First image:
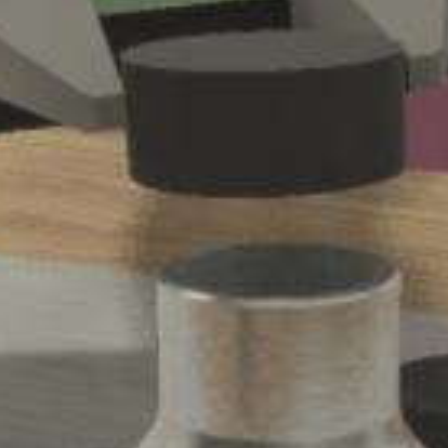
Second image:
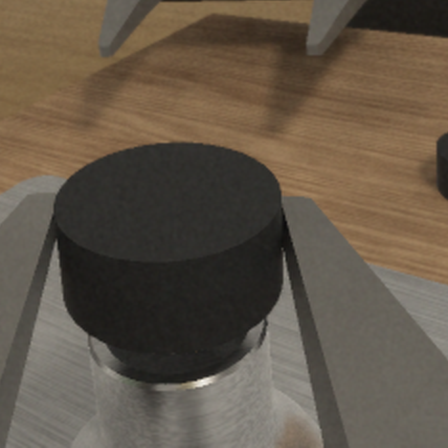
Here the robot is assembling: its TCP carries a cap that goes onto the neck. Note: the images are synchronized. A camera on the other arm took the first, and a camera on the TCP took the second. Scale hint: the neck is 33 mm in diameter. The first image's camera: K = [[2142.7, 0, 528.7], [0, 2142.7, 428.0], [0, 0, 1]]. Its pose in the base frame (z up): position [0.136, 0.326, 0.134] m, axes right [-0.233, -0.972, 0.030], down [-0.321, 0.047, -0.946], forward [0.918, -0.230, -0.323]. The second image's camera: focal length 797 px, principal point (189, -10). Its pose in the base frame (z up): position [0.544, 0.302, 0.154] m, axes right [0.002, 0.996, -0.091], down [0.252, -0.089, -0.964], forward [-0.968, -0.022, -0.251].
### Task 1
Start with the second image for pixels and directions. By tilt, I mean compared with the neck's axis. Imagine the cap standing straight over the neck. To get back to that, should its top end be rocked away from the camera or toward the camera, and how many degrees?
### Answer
Away from the camera, 2 degrees.

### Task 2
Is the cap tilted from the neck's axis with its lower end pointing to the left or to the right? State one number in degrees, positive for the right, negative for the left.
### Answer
-2

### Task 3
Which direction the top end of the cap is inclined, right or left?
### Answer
It is inclined to the right.

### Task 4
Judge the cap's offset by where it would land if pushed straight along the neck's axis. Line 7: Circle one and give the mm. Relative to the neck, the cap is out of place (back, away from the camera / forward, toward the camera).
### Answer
Forward, toward the camera, 5.3 mm

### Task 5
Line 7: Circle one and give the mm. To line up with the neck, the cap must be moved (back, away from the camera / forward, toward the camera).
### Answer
Back, away from the camera, 5.3 mm

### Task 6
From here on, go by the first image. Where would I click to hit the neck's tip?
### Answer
(279, 269)

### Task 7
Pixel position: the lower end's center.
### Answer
(269, 170)

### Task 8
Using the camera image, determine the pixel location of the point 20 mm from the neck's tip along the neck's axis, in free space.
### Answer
(278, 124)

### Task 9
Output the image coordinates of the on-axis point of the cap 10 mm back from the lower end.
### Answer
(265, 96)

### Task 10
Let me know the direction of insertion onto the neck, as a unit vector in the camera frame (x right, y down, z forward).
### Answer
[-0.03, 0.95, 0.32]

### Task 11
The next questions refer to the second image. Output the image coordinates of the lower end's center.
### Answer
(173, 277)

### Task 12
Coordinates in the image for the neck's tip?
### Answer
(177, 321)

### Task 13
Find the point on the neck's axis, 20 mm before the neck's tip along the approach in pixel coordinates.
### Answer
(166, 224)

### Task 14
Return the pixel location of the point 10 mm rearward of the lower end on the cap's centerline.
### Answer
(169, 227)

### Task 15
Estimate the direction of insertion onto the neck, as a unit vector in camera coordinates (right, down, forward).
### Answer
[0.09, 0.96, 0.25]

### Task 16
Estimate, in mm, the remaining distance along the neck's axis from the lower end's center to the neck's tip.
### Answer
12.7 mm

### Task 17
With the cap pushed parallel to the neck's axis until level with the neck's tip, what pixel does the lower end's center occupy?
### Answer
(180, 340)

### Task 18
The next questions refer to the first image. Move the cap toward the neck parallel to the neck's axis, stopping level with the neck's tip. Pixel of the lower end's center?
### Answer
(270, 260)
